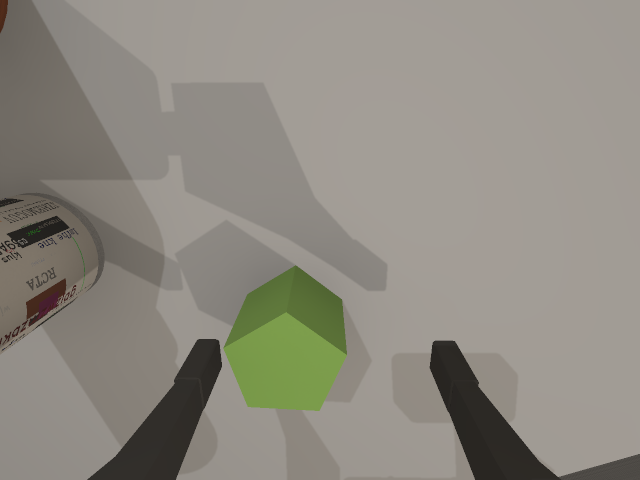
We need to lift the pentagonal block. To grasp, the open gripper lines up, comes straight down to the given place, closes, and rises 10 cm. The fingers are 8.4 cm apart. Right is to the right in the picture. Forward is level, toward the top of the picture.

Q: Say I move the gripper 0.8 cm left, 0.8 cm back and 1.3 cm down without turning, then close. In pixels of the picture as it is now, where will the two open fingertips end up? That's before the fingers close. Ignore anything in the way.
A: (213, 349) and (401, 351)

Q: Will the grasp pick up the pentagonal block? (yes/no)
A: yes
